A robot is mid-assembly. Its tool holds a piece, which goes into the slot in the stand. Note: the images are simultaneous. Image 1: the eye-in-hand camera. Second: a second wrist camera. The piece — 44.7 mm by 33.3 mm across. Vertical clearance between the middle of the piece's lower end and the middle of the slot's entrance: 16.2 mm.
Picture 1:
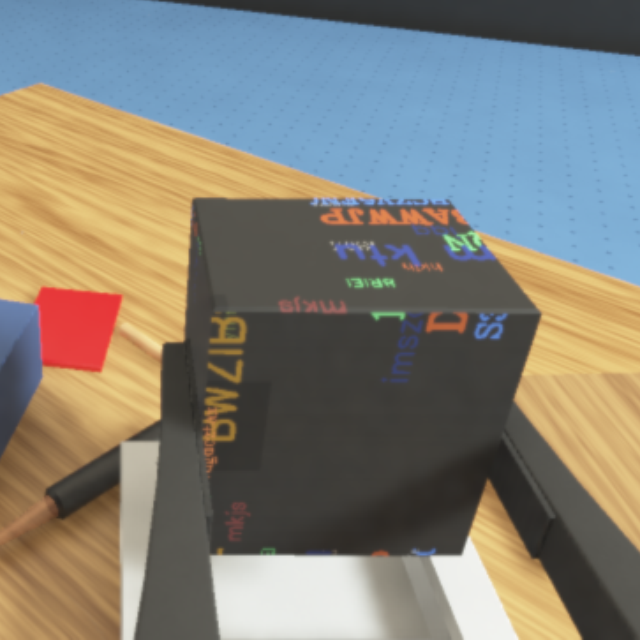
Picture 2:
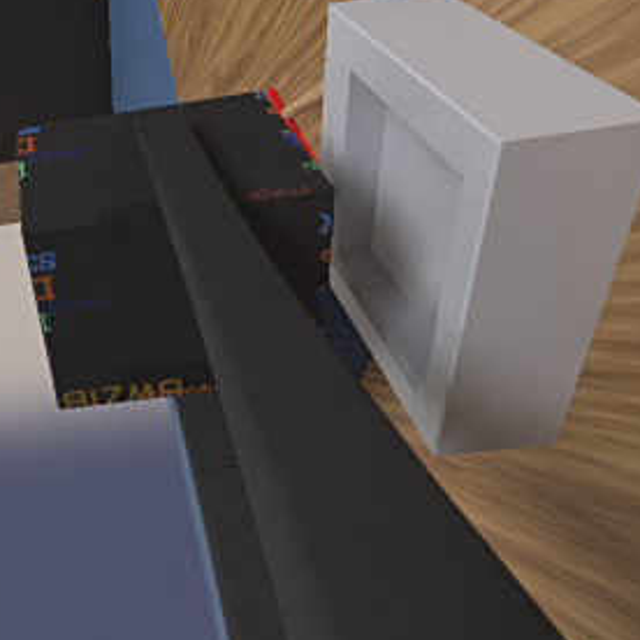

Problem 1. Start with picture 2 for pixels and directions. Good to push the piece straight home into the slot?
Yes. It's lined up and straight, so push it straight in.
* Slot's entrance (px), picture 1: [292, 542]
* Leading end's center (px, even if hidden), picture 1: [305, 479]
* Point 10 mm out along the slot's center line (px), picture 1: [298, 506]
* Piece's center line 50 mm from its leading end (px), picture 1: [345, 249]
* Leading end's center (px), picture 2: [291, 229]
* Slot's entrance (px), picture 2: [378, 224]
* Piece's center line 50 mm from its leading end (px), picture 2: [38, 264]
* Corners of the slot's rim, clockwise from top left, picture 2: [342, 69], [456, 178], [418, 391], [329, 253]
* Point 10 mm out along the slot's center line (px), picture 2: [325, 231]
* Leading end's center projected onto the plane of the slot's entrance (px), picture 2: [377, 218]
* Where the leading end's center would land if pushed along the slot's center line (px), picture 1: [295, 538]
